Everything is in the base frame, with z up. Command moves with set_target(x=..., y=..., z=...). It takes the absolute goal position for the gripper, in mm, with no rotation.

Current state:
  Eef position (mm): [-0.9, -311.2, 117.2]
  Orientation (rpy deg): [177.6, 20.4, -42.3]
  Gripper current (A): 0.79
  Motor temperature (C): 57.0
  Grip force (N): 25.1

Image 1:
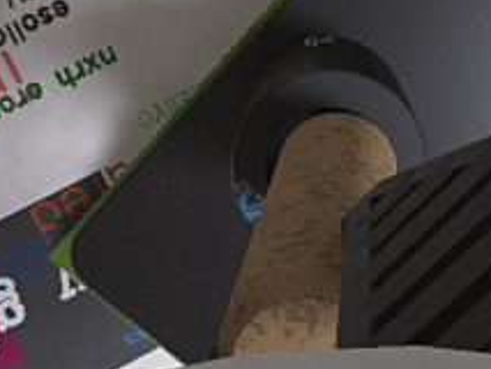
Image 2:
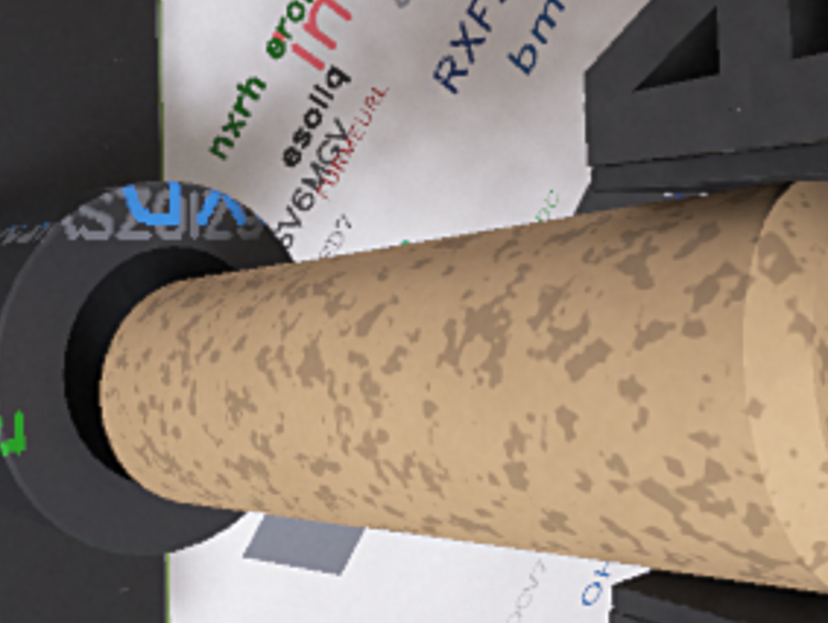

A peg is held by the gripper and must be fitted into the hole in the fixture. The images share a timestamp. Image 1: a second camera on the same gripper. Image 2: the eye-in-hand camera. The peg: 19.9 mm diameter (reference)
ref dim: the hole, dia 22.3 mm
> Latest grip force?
25.1 N
